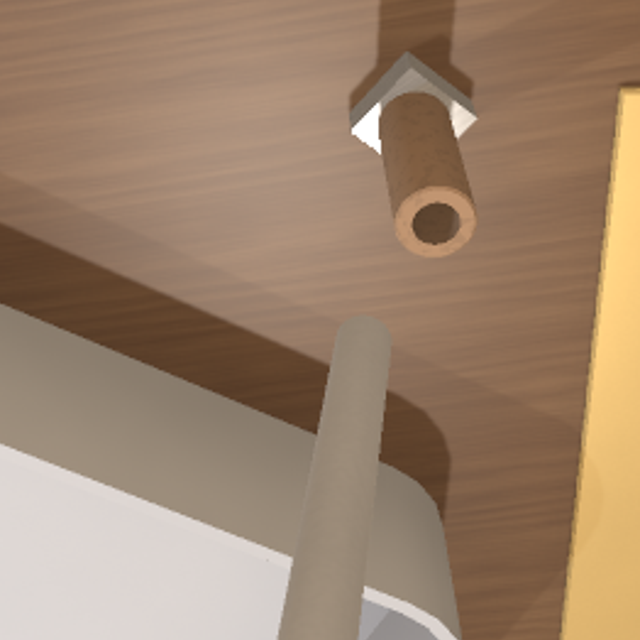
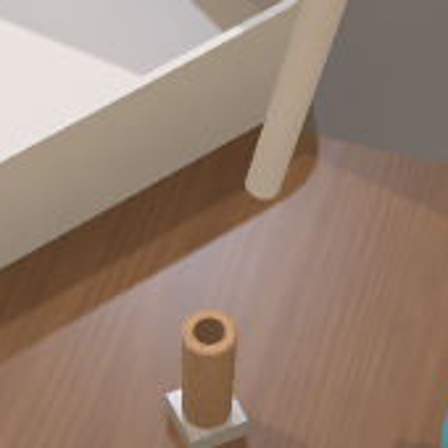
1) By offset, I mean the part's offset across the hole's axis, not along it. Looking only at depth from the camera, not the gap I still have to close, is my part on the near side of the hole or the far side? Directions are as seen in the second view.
It's on the far side.
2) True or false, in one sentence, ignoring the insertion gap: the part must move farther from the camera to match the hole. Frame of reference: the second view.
False, it must not move farther from the camera.
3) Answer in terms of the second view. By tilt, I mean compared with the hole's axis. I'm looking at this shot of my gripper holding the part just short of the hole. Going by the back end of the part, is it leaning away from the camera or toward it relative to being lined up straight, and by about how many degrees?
Away from the camera, 5°
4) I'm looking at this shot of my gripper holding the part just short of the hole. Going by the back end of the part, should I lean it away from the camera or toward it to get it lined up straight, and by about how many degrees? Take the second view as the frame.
Toward the camera, 5°
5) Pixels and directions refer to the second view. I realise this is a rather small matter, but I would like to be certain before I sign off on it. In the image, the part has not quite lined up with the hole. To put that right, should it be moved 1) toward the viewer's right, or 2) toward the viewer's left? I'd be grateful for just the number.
2
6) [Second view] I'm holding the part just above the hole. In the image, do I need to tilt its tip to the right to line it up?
Yes
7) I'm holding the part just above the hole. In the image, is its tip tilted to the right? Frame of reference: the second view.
No
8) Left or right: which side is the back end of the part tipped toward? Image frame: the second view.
Right
